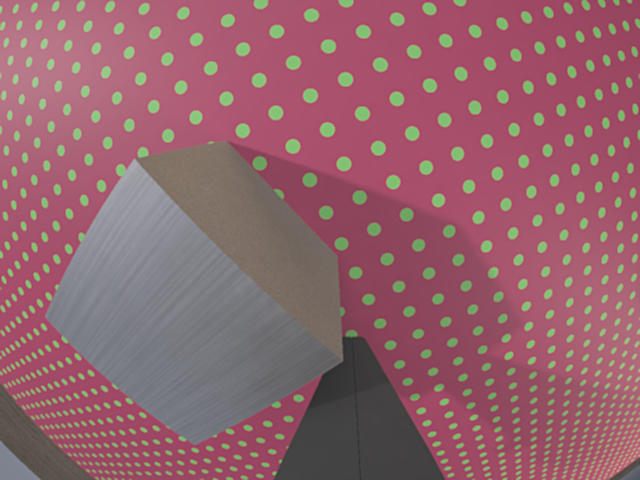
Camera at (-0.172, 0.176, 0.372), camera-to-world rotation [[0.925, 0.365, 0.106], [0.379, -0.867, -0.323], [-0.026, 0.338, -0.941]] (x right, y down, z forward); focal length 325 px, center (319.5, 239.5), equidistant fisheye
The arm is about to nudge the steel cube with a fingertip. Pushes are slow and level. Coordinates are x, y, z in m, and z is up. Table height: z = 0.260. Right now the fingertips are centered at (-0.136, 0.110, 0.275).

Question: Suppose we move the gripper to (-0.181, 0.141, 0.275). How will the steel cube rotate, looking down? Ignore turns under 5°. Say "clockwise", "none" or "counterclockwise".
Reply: counterclockwise

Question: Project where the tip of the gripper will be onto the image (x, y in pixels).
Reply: (259, 222)

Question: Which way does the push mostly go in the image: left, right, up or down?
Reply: up
